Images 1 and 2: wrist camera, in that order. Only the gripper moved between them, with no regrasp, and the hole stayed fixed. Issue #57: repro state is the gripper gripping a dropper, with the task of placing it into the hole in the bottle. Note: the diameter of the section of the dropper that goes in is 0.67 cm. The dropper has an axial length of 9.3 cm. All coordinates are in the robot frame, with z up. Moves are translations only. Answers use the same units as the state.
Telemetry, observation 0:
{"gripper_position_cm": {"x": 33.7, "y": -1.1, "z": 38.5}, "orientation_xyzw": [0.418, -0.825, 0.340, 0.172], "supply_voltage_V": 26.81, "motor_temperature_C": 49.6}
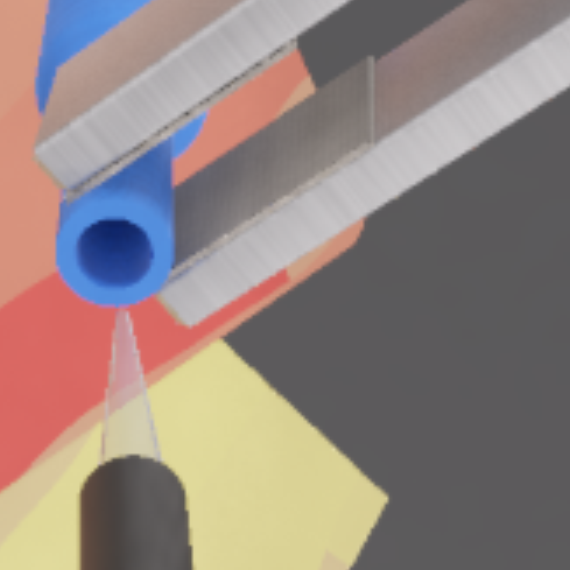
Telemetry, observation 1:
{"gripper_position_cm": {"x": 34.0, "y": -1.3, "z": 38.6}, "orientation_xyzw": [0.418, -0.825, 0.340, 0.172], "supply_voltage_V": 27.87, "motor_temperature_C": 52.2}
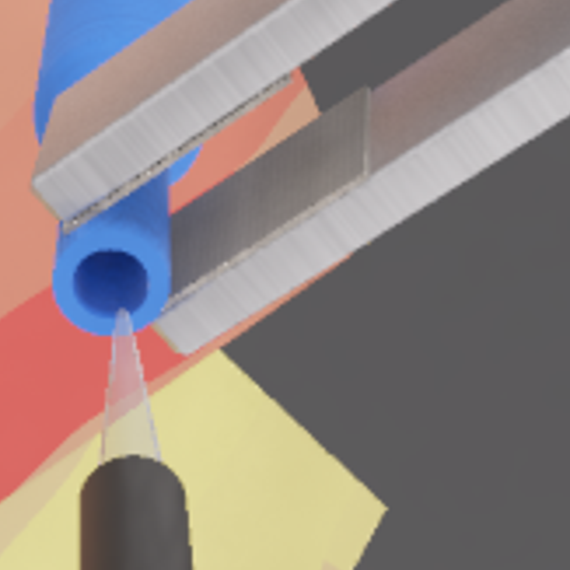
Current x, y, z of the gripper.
{"x": 34.0, "y": -1.3, "z": 38.6}

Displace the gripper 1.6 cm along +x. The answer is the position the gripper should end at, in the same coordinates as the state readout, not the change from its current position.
{"x": 35.6, "y": -1.3, "z": 38.6}
